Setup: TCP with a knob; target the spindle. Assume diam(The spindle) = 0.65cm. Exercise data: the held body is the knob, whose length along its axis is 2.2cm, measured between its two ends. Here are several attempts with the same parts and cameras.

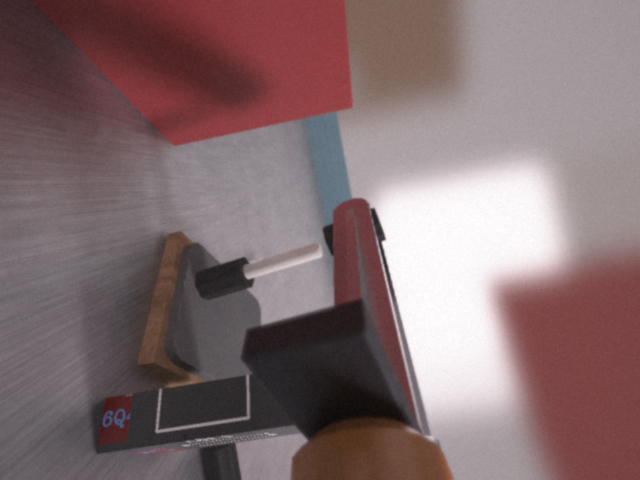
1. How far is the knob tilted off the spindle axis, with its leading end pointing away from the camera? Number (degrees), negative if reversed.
0

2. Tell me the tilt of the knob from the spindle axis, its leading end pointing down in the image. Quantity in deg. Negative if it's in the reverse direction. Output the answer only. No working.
3

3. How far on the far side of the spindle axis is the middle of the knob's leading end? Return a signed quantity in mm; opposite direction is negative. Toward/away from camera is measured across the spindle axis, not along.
-4.0
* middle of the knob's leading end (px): (329, 242)
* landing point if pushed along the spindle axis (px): (317, 246)
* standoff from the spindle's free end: 5.1 mm

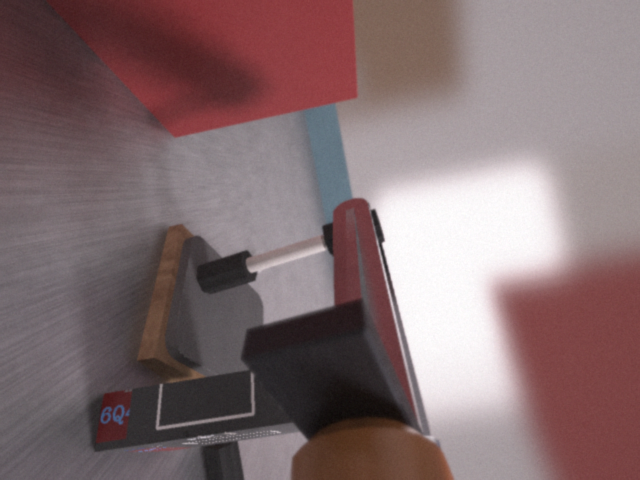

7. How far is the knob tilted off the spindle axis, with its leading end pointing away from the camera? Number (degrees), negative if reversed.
0

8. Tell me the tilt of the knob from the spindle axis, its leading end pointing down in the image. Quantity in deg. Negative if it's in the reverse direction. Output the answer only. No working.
0

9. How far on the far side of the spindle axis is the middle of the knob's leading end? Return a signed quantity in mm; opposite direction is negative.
0.0
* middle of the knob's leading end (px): (328, 240)
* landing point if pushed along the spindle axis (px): (325, 241)
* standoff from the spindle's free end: 1.0 mm

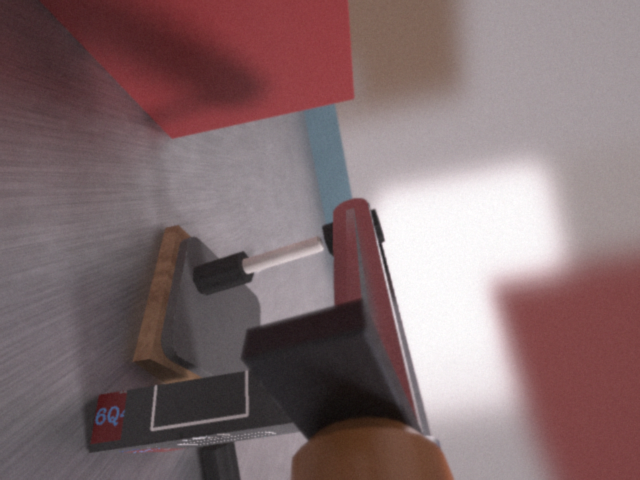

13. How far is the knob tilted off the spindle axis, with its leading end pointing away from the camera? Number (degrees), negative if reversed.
0

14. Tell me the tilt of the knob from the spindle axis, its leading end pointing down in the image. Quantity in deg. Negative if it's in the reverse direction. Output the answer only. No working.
0

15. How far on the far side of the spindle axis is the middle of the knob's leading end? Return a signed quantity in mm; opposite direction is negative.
0.0
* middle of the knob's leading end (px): (328, 240)
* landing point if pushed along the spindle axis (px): (321, 242)
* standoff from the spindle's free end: 2.7 mm

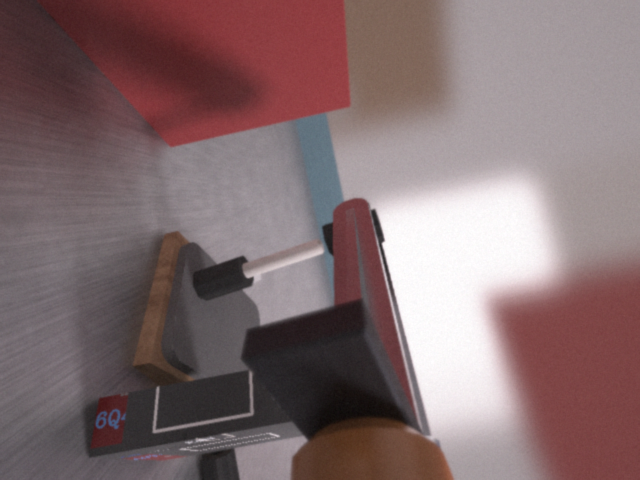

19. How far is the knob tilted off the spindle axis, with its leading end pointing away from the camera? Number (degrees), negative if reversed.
2

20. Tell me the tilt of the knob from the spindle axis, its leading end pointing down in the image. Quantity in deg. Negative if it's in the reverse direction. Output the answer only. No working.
-1
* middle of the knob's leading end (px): (328, 240)
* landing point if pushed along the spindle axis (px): (320, 243)
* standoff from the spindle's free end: 3.1 mm

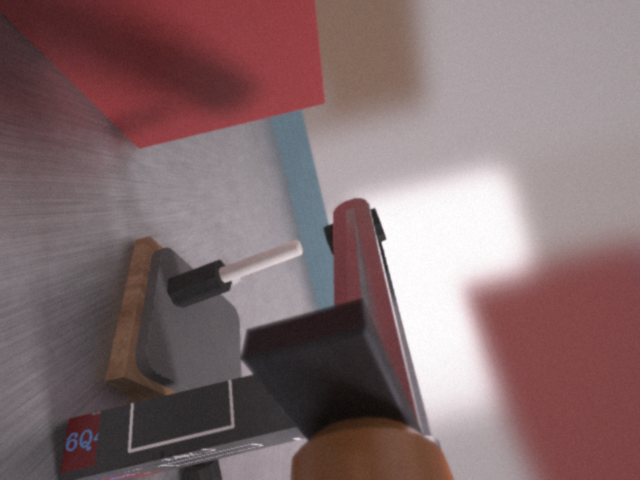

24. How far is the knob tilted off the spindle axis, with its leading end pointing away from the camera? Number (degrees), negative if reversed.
0

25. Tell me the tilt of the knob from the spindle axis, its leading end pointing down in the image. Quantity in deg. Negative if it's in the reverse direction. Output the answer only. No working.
0

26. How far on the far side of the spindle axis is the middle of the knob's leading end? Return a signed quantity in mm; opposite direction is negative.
2.3
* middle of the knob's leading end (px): (329, 242)
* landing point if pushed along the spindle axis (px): (303, 251)
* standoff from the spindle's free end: 11.4 mm

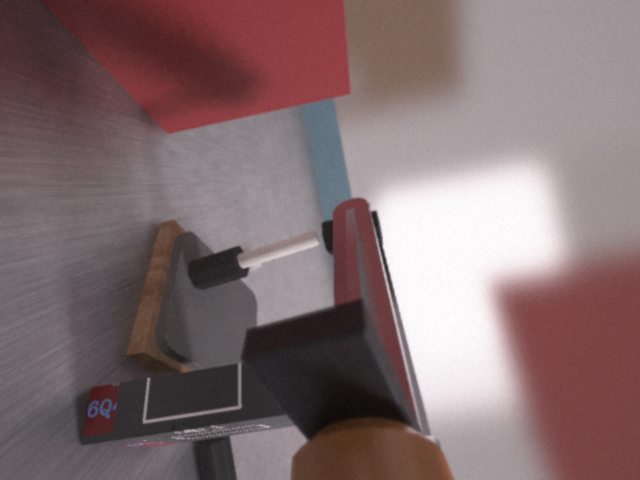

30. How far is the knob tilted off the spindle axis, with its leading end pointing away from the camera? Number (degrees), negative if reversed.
1

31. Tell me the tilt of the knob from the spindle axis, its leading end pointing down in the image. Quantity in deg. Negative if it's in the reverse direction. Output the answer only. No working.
-6

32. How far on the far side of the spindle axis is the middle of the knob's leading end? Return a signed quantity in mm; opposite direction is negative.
1.0
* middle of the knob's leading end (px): (326, 237)
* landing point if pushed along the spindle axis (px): (318, 240)
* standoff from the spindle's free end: 3.4 mm

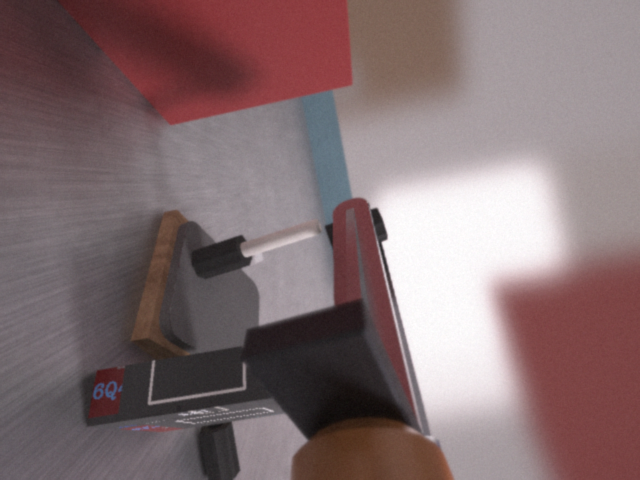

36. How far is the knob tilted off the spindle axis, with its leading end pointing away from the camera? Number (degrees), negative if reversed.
-10

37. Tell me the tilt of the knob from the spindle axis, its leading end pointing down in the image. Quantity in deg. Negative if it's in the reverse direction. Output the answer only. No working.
2

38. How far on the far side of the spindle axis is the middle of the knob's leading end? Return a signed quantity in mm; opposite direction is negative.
-3.0
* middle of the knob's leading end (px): (329, 241)
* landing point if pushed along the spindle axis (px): (323, 243)
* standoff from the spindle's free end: 2.6 mm

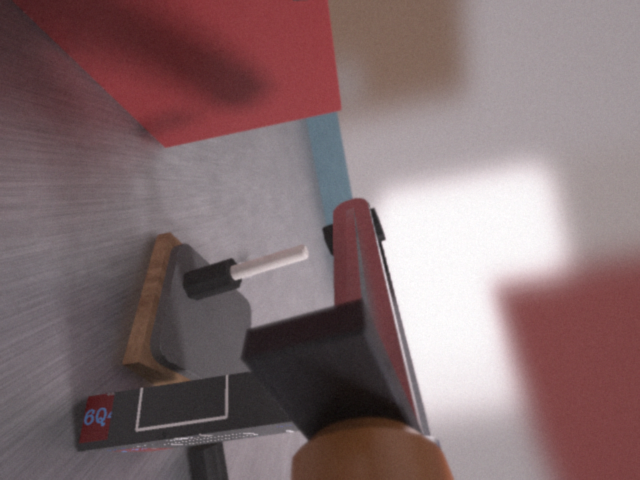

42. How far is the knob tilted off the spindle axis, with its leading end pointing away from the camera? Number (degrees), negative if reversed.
0

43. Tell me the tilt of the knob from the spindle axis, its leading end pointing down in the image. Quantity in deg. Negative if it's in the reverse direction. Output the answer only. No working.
4

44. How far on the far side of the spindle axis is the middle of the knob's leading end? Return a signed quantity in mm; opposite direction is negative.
-3.9
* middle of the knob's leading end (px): (328, 242)
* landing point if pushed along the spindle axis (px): (303, 250)
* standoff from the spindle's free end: 11.3 mm
